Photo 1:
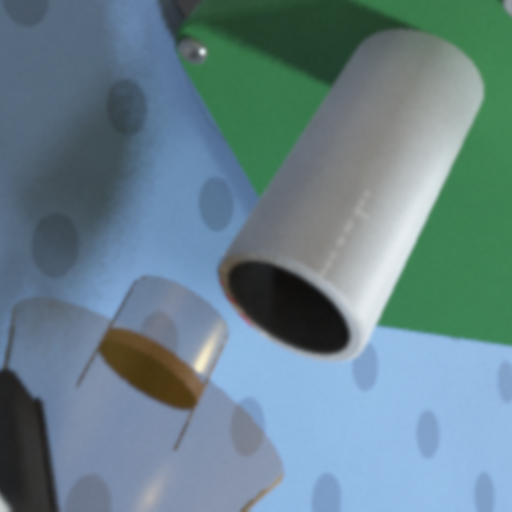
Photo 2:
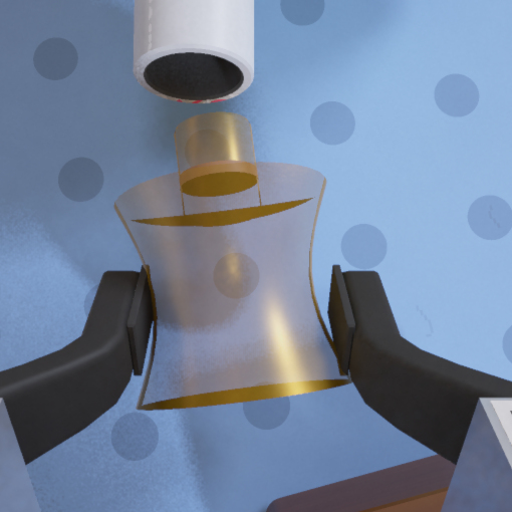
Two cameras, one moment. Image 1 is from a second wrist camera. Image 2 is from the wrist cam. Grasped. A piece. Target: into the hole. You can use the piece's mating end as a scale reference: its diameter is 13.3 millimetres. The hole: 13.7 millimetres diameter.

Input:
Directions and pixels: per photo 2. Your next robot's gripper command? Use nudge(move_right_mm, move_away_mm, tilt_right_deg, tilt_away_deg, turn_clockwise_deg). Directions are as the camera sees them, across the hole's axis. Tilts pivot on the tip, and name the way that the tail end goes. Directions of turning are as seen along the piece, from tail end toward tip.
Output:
nudge(-2.9, -15.9, -7, 0, 0)
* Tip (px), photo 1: (180,307)
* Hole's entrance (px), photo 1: (286,308)
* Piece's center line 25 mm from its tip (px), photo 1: (87,489)
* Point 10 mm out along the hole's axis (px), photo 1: (247,376)
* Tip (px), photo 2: (212,128)
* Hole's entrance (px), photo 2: (194,78)
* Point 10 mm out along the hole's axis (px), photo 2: (193,145)
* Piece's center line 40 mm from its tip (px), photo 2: (241,360)
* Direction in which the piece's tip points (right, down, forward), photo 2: [-0.12, -0.99, 0.09]
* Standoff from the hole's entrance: 1 mm
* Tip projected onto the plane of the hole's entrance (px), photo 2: (212,123)
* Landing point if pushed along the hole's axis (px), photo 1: (184,302)

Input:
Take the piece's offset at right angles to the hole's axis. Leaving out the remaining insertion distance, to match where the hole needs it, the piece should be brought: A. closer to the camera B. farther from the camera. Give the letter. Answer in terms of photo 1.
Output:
A
